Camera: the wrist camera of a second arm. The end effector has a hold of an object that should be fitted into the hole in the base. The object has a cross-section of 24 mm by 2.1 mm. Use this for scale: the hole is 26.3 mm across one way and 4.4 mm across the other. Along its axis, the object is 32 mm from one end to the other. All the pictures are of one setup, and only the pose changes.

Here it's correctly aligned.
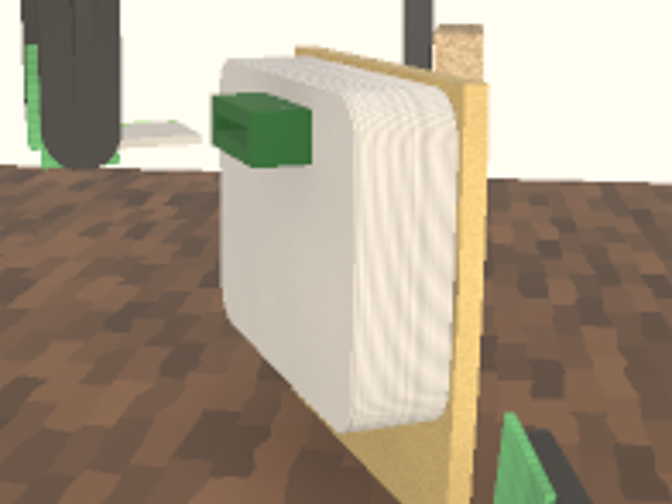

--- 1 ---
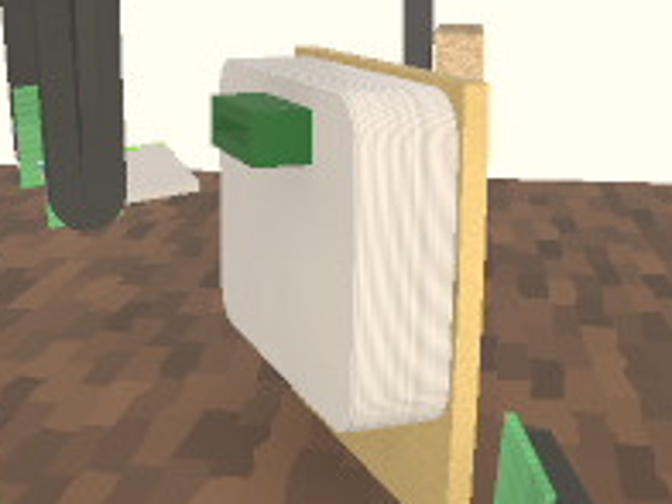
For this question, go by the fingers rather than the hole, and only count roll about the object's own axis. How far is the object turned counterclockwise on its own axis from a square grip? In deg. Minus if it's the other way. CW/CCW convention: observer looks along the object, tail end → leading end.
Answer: -5
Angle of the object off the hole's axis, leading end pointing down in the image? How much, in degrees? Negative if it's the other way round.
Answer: -6
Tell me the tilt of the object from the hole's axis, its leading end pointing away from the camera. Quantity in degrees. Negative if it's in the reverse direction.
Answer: 5

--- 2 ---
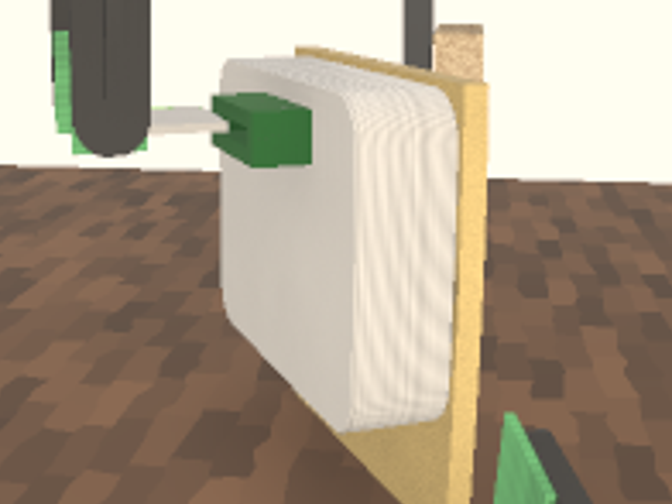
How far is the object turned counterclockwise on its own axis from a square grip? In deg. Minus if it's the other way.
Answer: 0
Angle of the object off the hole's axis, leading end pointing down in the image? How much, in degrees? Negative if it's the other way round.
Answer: 0
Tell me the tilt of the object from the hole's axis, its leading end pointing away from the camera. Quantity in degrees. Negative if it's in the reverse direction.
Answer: 0

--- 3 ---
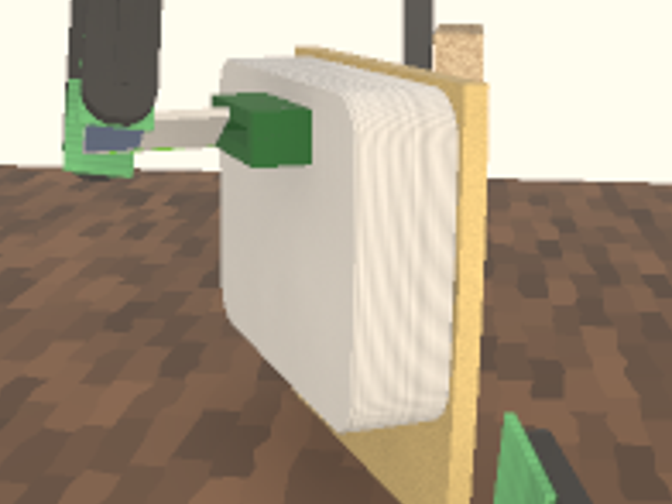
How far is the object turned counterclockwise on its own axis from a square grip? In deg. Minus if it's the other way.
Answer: -7
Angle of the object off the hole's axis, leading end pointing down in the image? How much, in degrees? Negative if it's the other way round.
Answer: 0
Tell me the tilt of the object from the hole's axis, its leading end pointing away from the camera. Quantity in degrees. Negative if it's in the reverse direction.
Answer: -5

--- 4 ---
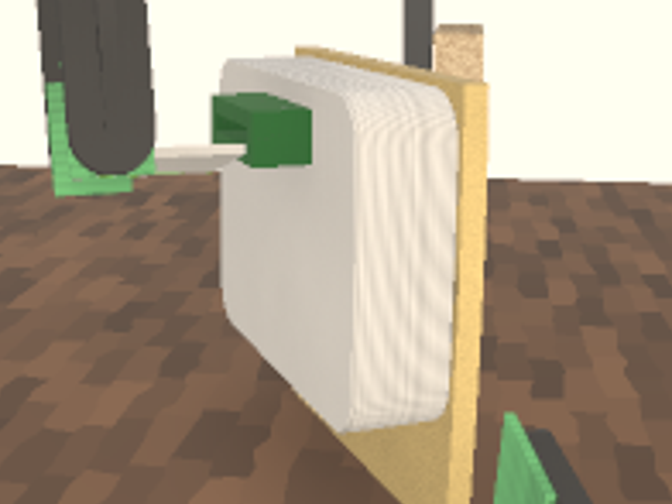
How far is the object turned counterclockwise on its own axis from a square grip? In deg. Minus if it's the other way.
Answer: 0
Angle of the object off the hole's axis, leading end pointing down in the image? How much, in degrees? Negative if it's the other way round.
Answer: 0
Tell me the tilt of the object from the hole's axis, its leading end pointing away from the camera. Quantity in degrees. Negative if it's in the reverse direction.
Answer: 0

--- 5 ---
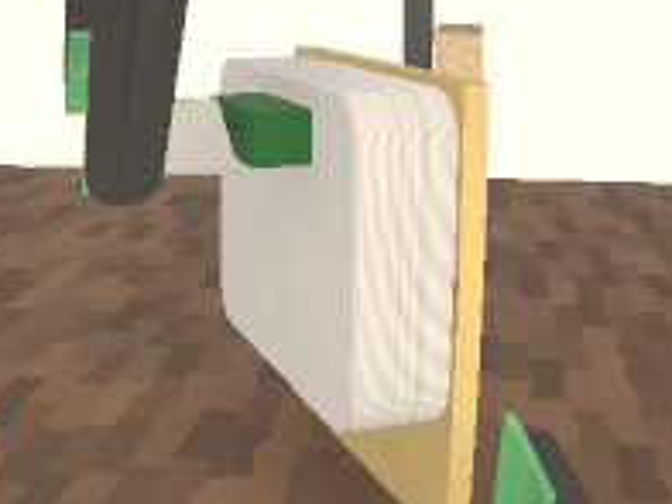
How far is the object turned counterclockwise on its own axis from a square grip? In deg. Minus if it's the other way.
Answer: 0
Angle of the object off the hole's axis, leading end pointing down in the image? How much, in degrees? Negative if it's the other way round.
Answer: 3
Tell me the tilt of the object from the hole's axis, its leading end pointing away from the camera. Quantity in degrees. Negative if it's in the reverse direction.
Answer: 1

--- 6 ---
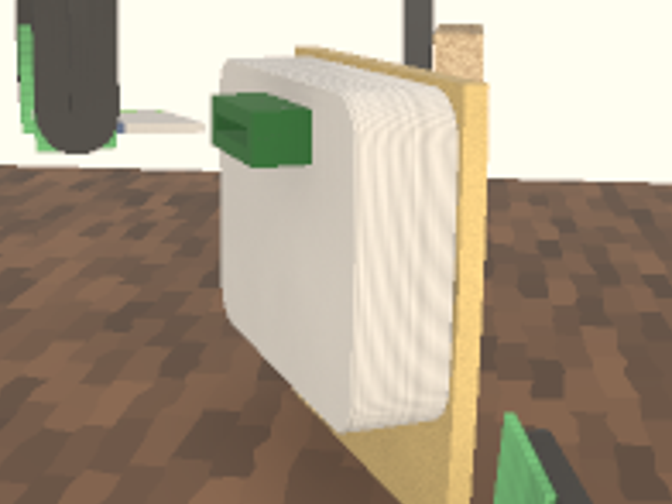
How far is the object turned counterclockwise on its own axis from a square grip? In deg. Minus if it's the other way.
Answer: 0
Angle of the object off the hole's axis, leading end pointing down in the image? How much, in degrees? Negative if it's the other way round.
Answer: 2
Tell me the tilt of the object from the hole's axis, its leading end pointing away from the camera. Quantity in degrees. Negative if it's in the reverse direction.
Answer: 11

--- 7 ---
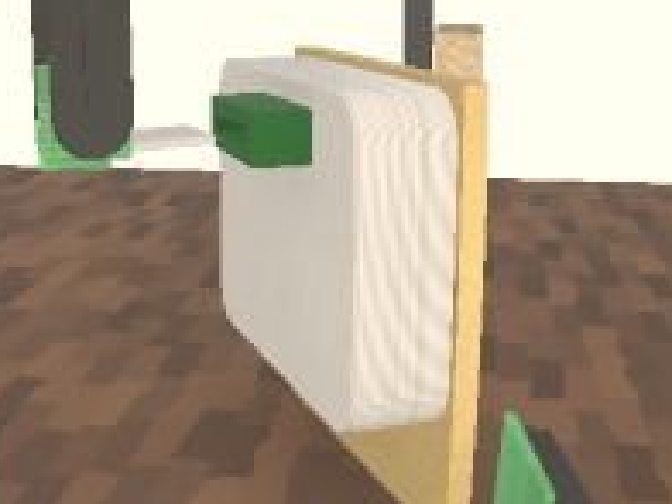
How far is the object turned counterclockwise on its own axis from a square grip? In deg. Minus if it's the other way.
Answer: -13
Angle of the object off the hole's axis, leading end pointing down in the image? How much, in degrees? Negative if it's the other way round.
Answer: -2
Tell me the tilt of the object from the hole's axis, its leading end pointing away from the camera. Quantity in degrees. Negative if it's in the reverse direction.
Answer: 0
